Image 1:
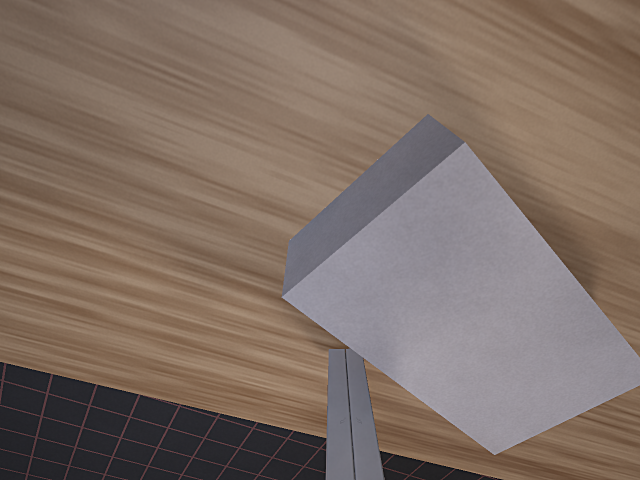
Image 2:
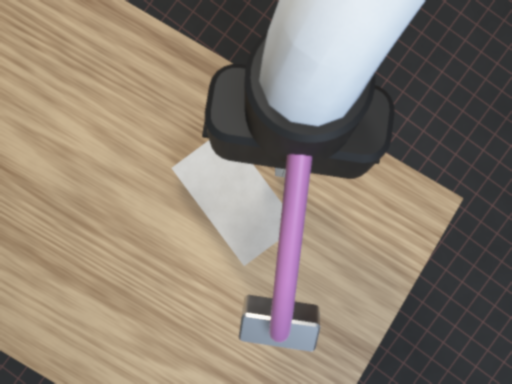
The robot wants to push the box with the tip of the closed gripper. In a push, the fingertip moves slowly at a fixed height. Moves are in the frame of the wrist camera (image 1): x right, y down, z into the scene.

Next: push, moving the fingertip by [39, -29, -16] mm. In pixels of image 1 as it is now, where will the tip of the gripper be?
[468, 288]

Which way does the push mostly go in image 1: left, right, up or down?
right

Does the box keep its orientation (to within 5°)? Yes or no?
Yes
